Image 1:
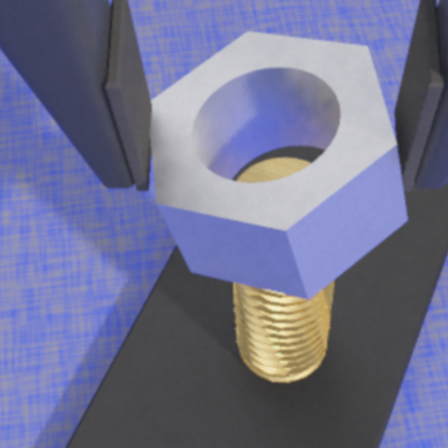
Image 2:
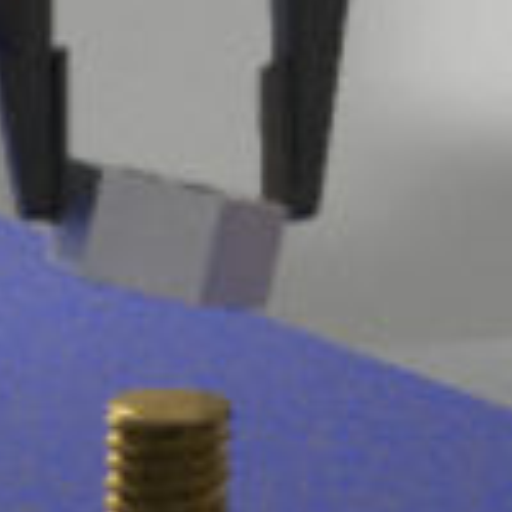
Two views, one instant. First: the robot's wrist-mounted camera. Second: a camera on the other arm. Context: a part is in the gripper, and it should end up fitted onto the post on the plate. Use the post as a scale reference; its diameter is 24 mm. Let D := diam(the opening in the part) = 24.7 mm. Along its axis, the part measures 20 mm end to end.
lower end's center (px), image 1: (288, 198)
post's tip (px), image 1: (284, 198)
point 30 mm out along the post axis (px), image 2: (175, 240)
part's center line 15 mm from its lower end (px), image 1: (271, 144)
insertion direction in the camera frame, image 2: [-0.04, 1.00, 0.08]
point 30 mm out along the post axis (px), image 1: (286, 97)
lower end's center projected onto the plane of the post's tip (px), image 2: (151, 384)
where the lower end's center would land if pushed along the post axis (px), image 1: (287, 258)
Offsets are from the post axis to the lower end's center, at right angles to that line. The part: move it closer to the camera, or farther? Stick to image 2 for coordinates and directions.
Closer
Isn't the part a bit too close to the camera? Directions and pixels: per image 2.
No
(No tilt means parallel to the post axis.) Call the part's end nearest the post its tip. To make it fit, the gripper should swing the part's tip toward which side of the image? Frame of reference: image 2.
Right
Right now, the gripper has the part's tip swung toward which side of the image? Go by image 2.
Left
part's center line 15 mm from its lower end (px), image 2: (171, 209)
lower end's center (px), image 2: (154, 284)
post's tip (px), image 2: (170, 401)
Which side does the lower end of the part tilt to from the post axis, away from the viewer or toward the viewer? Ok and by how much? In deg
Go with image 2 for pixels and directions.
2 deg toward
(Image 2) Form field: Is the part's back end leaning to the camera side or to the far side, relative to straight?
The back end leans 2° to the far side.
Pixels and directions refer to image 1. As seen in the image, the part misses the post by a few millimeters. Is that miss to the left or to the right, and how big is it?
To the right, 1 mm
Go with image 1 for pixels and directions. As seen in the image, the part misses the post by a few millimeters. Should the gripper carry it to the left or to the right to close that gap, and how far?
To the left, 1 mm
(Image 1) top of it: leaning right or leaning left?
left
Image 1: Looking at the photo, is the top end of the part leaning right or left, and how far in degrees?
Left, 12°
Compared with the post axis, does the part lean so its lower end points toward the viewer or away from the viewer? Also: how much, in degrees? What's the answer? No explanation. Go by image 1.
0 deg
